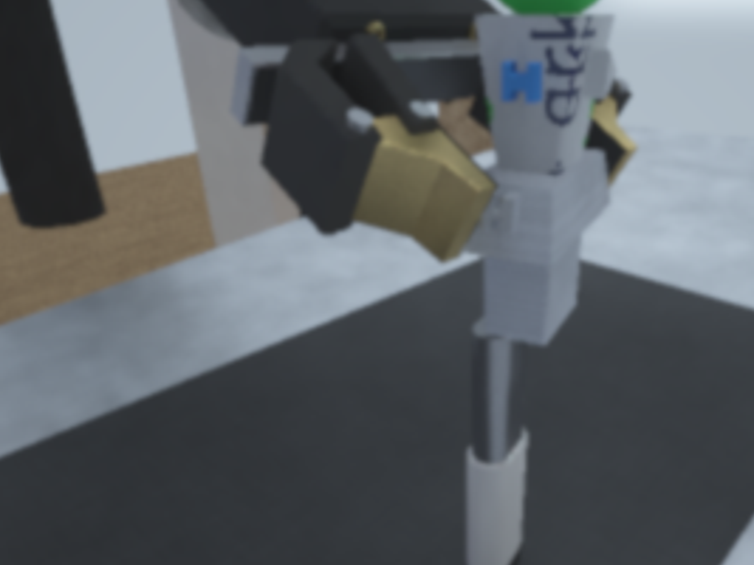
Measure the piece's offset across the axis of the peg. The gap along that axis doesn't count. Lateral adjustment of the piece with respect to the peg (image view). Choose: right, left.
Left
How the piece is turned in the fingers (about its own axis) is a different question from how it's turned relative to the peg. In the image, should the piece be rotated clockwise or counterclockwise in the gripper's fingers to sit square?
clockwise
